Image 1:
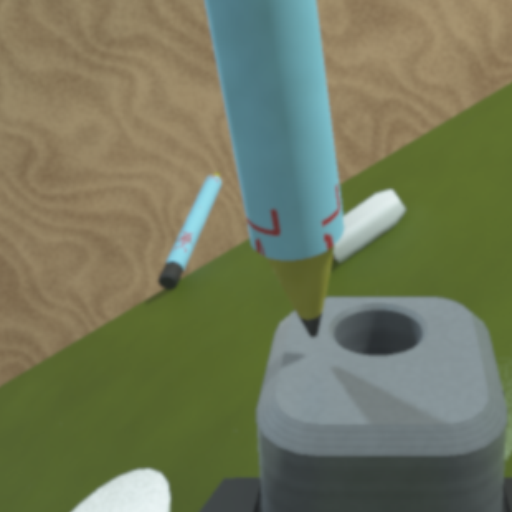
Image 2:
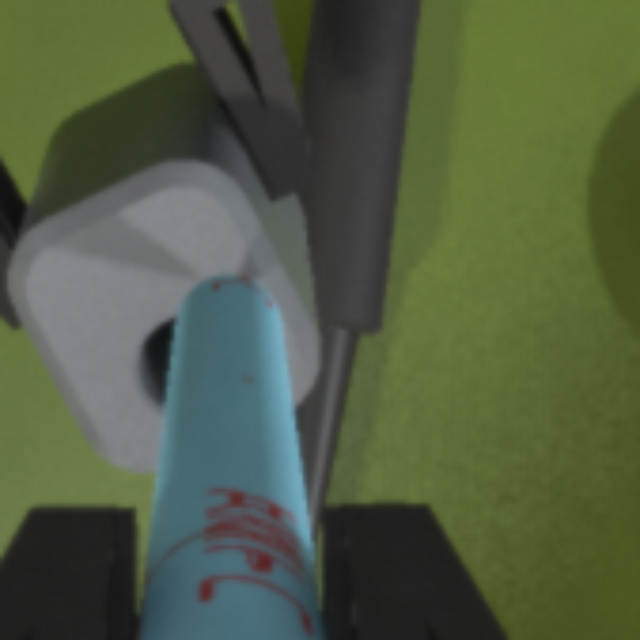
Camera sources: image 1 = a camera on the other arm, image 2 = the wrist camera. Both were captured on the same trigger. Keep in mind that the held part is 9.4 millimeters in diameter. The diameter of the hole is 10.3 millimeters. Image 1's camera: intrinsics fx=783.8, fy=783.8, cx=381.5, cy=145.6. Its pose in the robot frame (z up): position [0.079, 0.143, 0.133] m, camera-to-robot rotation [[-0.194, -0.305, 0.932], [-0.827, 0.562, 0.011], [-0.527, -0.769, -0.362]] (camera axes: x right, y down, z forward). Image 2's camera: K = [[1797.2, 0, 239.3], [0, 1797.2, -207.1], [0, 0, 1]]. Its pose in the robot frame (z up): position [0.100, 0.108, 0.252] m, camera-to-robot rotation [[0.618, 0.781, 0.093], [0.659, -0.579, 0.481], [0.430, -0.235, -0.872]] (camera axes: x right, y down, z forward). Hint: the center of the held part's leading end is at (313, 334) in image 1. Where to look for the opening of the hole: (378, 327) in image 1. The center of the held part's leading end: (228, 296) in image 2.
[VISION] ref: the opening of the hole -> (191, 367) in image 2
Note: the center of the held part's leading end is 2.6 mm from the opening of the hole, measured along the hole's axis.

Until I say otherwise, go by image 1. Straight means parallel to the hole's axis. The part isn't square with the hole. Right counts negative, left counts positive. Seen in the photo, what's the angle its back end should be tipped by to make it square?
-5°
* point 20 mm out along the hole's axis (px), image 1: (378, 164)

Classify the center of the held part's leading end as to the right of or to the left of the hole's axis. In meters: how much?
left, 0.0072 m

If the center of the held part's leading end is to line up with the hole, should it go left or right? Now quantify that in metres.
right, 0.0072 m

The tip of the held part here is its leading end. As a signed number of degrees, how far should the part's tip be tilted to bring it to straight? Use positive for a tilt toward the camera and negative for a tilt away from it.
+9°
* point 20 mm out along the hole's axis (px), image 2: (186, 467)
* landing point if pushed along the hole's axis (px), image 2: (228, 286)
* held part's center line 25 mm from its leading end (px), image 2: (228, 361)
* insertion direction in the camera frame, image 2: [-0.01, -0.11, 0.99]

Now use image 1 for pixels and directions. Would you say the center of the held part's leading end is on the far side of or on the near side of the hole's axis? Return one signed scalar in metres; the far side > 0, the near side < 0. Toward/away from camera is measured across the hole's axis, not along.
-0.0053

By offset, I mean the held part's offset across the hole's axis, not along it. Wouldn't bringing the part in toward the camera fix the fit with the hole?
No
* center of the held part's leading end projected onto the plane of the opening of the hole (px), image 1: (314, 355)
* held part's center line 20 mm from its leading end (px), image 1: (288, 173)
